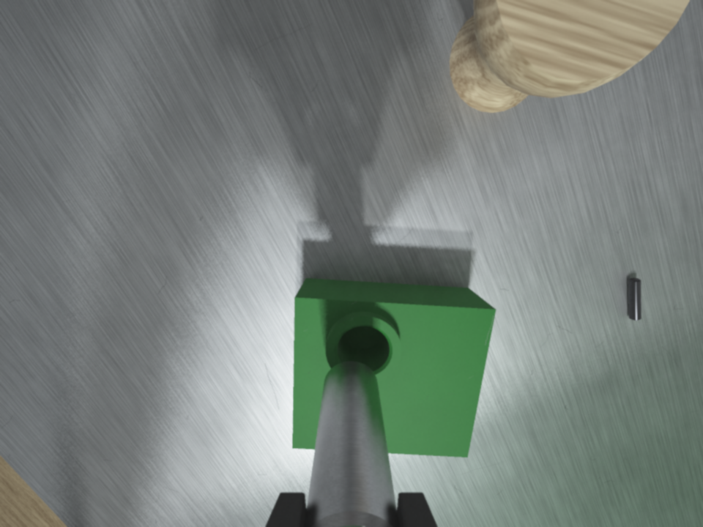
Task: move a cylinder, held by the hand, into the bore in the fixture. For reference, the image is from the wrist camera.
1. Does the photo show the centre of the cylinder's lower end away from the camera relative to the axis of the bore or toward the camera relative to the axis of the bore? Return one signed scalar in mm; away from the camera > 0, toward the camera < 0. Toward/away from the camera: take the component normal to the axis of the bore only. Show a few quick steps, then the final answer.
Tip at (350, 382), bore at (363, 351)
Gap along the axis ≈ 8.3 mm
Pushed straight in, it lands at (350, 373)
Its miss has a component of 21.8 px away from the camera
Scale that way ≈ 1.65 px/mm
Offset = 21.8 / 1.65 = 13.2 mm
Answer: 13.2
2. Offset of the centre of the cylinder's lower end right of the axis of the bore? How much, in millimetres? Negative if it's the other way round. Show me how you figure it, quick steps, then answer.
Tip at (350, 382), bore at (363, 351)
Gap along the axis ≈ 8.3 mm
Pushed straight in, it lands at (350, 373)
Its miss has a component of 13.2 px left
Scale that way ≈ 1.85 px/mm
Offset = 13.2 / 1.85 = 7.1 mm
Answer: -7.1
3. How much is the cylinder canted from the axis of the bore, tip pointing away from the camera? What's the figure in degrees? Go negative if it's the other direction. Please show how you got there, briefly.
Tip at (350, 382)
50 mm back along its center line: (351, 469)
If it were straight, that would be at (349, 469)
The difference has a component of 0.1 px away from the camera
At about 2.27 px/mm, that's 0.1 / 2.27 = 0.0 mm
Its tail end leans asin(0.0 / 50) = 0° that way
Answer: 0
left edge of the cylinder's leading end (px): (328, 383)
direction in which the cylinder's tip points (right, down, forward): [-0.01, -0.24, 0.97]
